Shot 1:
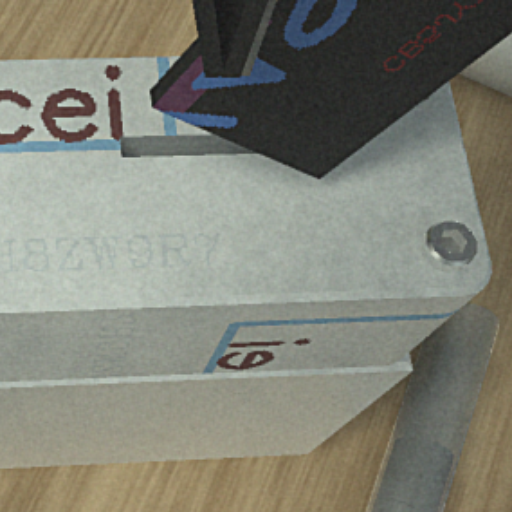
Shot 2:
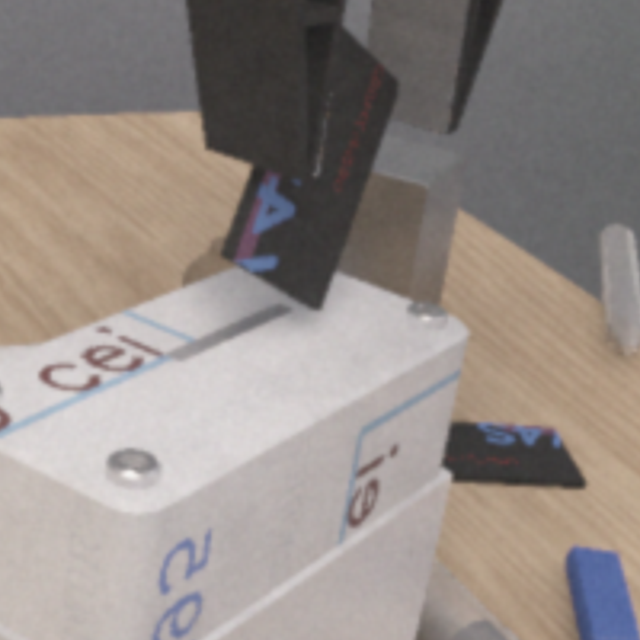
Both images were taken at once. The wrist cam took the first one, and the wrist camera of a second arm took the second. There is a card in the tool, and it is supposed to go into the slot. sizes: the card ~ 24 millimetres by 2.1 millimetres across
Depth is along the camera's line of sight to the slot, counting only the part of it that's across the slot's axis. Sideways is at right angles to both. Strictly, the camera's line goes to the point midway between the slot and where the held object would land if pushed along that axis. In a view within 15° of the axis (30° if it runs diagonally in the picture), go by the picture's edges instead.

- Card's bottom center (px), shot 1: (239, 139)
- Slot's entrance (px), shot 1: (224, 144)
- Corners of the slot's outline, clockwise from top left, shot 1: (119, 136), (325, 131), (329, 151), (121, 157)
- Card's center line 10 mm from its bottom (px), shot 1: (312, 73)
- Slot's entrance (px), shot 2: (232, 331)
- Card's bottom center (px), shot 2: (272, 285)
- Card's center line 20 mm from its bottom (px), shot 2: (327, 133)
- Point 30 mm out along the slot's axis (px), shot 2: (262, 102)
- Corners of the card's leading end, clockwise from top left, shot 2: (219, 256), (234, 260), (321, 312), (307, 308)
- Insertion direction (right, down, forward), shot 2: [-0.10, 0.85, 0.52]
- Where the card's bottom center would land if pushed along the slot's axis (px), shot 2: (263, 348)
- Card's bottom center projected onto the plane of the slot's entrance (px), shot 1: (221, 186)
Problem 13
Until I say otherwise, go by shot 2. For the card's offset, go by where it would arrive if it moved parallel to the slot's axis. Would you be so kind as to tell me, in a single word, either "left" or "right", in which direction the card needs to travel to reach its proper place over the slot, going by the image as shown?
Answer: left
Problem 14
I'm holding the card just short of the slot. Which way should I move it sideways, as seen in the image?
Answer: Left.
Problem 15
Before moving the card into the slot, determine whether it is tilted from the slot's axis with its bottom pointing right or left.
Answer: Left
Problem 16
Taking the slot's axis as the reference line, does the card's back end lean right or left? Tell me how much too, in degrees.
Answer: 12° right
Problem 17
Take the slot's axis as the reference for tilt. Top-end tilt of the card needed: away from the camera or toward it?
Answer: The top end needs tilting 28° toward the camera.
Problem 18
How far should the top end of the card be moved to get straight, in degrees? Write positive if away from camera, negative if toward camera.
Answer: -28°
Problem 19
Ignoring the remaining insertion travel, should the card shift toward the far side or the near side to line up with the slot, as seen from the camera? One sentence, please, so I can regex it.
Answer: It should shift toward the far side.
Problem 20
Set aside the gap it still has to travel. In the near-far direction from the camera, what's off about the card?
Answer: It's too near the camera.
